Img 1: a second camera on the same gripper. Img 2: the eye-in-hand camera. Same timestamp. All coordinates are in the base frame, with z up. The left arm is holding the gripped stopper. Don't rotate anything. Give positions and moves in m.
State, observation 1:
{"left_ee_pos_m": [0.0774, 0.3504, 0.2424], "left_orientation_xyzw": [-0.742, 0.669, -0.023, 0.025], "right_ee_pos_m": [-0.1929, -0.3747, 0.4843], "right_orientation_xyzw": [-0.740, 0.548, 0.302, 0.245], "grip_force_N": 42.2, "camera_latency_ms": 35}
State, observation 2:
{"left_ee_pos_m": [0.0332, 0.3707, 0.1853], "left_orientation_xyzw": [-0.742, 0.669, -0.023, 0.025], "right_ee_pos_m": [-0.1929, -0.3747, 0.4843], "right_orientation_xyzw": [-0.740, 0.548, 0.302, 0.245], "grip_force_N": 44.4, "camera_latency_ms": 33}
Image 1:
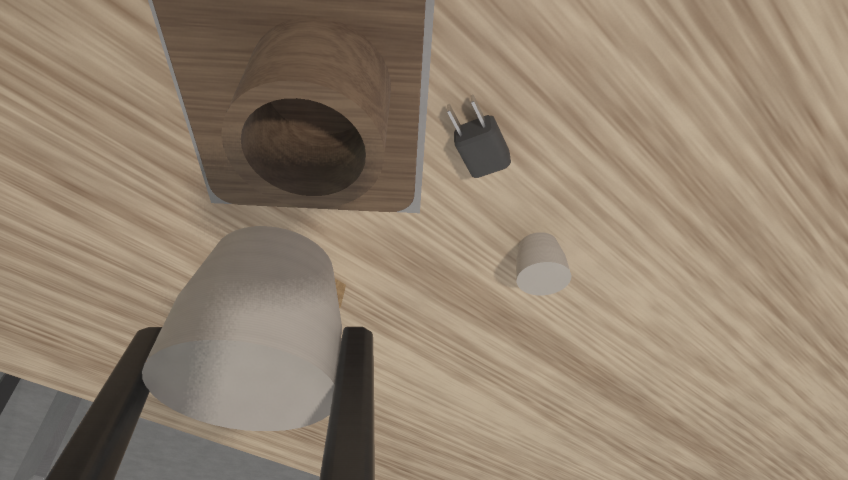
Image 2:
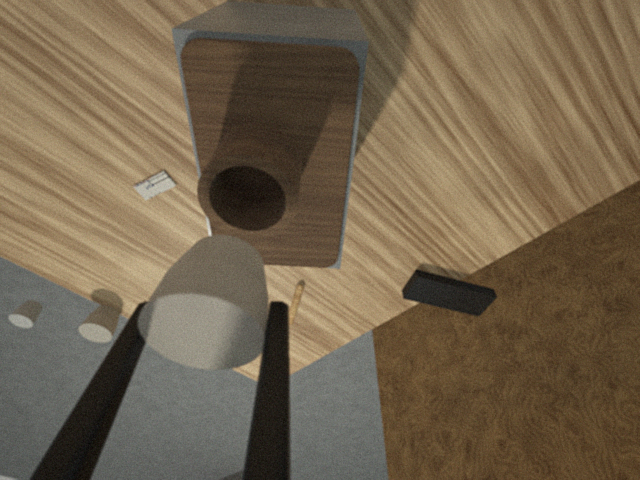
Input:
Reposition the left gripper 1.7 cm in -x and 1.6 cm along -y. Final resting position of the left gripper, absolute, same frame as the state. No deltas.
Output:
[0.0162, 0.3547, 0.1853]
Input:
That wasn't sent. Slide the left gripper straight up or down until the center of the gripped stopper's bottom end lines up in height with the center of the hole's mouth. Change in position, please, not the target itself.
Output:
[0.0000, 0.0000, -0.0381]
